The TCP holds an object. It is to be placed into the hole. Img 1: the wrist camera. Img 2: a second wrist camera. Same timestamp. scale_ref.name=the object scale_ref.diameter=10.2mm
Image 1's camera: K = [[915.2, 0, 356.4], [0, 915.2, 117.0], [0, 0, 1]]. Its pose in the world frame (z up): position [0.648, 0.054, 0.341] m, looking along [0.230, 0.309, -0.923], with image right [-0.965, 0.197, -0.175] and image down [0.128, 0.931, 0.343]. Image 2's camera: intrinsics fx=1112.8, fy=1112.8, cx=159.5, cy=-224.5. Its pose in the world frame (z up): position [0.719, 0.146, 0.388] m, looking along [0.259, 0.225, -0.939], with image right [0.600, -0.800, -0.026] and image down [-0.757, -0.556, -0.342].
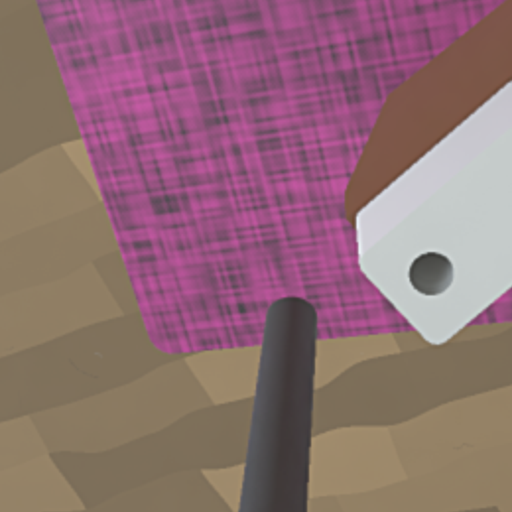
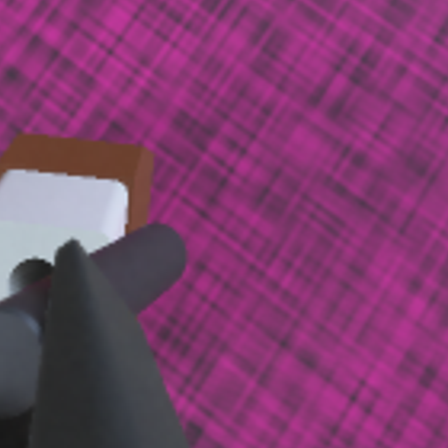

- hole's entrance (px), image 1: (431, 273)
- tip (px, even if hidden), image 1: (292, 316)
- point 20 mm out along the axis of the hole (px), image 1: (441, 305)
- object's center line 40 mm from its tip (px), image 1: (276, 471)
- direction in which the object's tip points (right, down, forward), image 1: [-0.01, -0.41, 0.91]
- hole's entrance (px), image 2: (35, 286)
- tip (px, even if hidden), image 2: (157, 255)
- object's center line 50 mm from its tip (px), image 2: (72, 313)
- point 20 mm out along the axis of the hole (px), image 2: (16, 328)
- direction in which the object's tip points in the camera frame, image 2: [0.20, 0.27, 0.94]
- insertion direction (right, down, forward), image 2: [0.05, 0.08, 1.00]
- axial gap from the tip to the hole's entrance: 35.4 mm
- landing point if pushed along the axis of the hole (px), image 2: (167, 192)
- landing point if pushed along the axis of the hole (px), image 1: (298, 257)

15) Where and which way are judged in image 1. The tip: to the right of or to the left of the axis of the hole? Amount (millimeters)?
left, 30.7 mm

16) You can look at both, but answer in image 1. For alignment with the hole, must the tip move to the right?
yes

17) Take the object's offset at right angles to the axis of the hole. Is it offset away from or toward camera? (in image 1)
Toward

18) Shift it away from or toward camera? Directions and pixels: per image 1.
Away

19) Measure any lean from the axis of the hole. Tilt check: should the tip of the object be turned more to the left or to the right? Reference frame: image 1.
left

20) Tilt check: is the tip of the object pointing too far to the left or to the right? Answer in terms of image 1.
right

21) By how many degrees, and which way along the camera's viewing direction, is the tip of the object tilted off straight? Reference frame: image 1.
14° toward the camera

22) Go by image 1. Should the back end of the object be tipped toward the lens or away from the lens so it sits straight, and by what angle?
Toward the lens, 14°

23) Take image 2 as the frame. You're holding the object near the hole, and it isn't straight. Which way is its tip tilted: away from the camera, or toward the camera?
away
